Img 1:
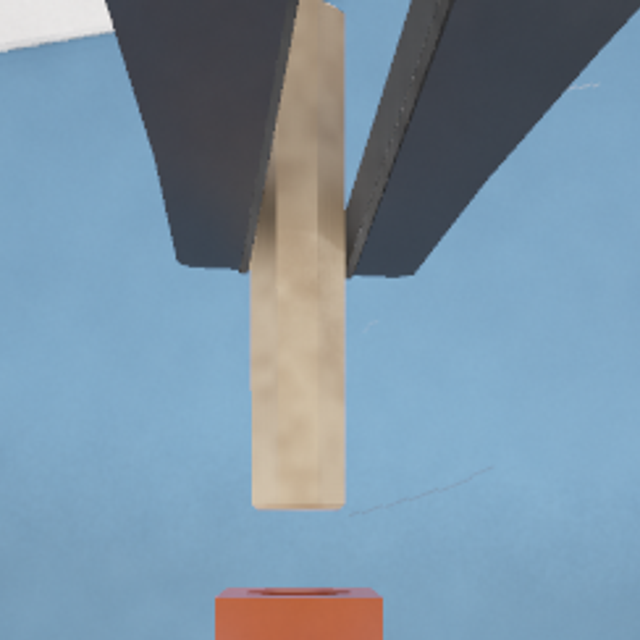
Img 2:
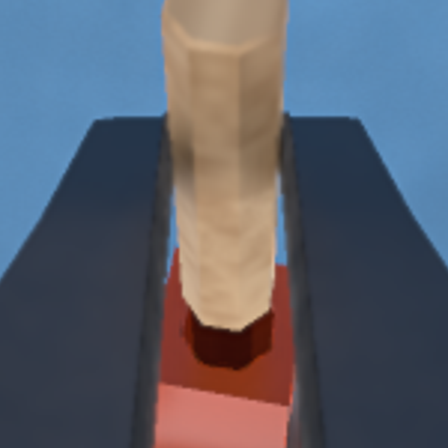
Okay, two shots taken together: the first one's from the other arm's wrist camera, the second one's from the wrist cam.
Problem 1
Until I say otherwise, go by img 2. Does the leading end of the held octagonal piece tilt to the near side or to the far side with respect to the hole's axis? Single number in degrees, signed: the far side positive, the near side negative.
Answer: 0

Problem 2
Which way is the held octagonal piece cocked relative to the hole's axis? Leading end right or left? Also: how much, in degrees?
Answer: 0°

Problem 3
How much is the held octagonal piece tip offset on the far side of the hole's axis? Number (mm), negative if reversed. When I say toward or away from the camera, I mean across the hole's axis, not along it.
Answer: 0.0
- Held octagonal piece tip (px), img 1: (298, 509)
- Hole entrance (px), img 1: (299, 592)
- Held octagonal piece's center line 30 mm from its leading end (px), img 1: (296, 90)
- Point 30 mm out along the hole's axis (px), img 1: (299, 180)
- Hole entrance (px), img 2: (228, 322)
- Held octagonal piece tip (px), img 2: (228, 287)
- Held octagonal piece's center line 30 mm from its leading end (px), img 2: (225, 52)
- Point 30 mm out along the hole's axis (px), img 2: (228, 114)
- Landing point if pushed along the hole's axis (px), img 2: (228, 322)
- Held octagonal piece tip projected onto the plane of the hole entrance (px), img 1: (298, 592)

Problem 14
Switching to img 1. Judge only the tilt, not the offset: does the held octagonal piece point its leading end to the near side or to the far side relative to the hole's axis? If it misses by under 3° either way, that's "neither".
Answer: neither
